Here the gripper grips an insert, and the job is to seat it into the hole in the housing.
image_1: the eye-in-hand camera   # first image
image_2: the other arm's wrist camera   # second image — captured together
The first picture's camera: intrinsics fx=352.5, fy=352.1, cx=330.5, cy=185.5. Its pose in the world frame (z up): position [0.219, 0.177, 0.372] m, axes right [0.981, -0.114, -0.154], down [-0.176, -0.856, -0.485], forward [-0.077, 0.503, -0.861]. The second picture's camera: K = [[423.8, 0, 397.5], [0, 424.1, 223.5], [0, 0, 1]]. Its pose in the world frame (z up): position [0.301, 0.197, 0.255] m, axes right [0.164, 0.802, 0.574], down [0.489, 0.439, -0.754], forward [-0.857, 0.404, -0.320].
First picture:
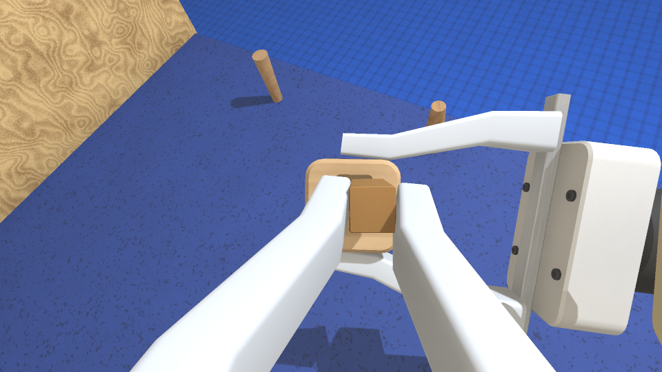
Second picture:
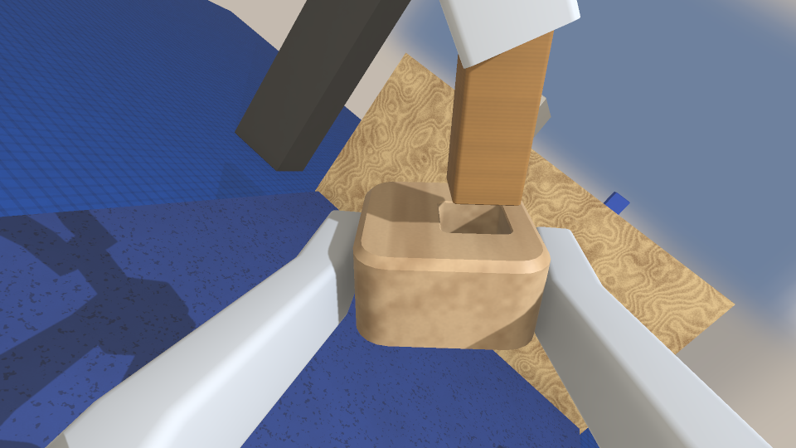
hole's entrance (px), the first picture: (353, 193)
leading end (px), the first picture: (367, 195)
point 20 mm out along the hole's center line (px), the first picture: (352, 198)
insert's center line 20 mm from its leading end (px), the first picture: (369, 201)
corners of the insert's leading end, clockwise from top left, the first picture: (350, 179), (384, 178), (384, 212), (350, 212)
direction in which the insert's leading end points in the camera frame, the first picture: [0.07, -0.07, 1.00]
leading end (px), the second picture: (481, 191)
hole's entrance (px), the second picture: (472, 216)
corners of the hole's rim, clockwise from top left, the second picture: (437, 201), (500, 202), (513, 234), (441, 232)
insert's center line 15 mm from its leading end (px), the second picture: (490, 122)
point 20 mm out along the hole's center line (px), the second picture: (482, 134)
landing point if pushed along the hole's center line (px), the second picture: (476, 228)
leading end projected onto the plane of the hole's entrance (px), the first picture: (366, 193)
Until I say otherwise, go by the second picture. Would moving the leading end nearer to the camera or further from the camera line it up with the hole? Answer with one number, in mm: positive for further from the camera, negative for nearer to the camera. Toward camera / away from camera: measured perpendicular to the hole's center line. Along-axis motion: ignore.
5.7
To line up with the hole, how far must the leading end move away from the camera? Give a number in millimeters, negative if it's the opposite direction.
5.7
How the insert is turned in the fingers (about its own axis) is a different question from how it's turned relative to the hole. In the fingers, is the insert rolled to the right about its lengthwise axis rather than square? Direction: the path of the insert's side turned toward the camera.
yes
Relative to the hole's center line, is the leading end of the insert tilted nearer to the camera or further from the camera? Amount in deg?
further, 0.6 degrees
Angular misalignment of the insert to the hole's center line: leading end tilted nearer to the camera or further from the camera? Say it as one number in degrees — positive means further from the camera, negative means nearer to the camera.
0.6
